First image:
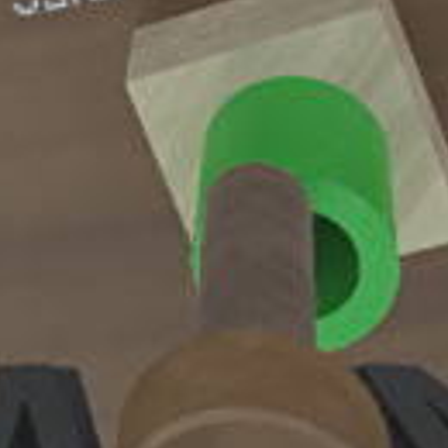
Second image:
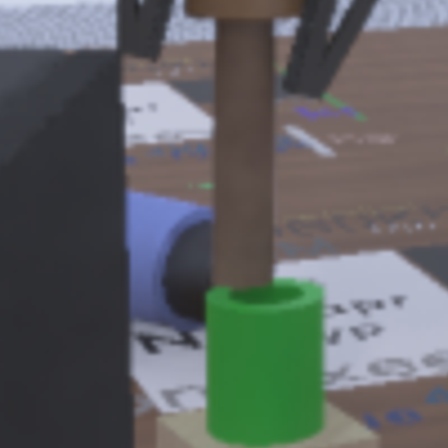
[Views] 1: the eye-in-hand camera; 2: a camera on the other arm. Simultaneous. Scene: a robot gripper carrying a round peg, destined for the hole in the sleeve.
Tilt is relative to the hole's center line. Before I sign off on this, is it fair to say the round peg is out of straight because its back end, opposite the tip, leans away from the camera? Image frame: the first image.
No
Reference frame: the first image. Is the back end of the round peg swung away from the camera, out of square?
No
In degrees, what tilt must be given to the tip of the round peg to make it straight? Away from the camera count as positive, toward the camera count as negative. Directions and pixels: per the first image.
-5°
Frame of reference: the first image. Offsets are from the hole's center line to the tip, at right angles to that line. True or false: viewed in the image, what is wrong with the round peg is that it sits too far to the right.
False
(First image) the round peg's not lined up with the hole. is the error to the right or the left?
to the left
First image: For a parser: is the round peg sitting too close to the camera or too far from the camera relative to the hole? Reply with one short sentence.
It is too close to the camera.
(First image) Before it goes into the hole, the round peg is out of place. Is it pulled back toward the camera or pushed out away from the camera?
Pulled back
